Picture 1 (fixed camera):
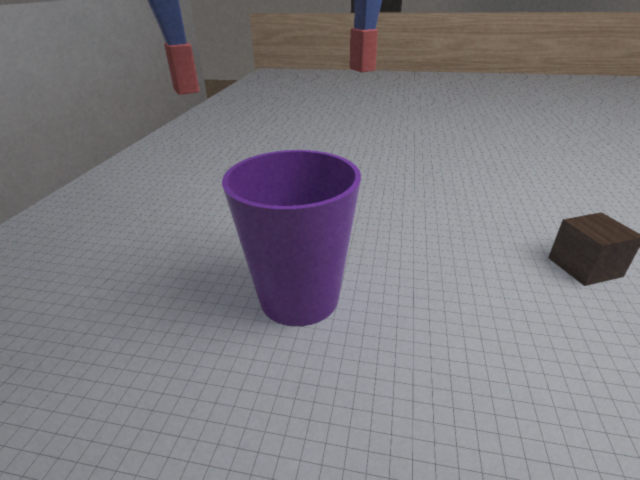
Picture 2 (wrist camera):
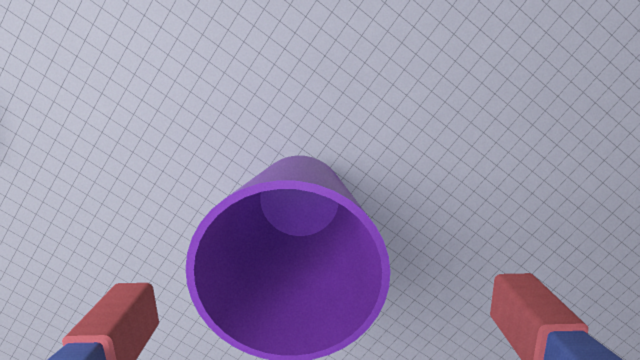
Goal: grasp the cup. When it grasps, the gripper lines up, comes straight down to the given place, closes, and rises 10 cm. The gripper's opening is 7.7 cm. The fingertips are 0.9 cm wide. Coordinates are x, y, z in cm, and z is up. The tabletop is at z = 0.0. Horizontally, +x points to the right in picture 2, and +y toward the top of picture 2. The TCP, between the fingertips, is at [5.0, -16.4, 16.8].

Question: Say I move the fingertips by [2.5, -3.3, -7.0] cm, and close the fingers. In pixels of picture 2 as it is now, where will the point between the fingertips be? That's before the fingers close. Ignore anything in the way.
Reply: [379, 269]

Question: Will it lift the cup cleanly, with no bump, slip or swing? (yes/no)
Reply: yes

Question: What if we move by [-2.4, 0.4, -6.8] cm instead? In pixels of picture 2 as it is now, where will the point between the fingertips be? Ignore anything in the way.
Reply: [262, 189]

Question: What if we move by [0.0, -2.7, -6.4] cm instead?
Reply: [321, 263]
